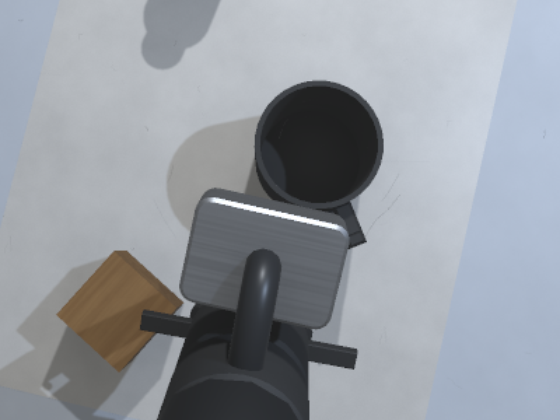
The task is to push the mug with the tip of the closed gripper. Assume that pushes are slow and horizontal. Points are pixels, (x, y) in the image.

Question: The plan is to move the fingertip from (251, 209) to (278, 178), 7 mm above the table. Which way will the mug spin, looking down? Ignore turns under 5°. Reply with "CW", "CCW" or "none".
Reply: CW
